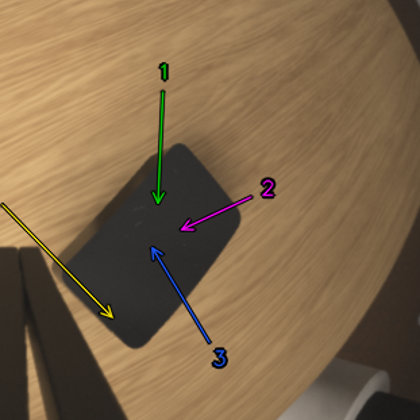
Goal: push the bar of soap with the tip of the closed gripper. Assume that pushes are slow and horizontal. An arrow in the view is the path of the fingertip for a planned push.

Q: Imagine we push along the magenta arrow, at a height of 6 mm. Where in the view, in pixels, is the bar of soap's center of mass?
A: [151, 244]

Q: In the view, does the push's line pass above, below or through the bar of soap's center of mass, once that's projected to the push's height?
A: Through it

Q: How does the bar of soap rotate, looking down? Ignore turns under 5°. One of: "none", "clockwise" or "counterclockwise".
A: none
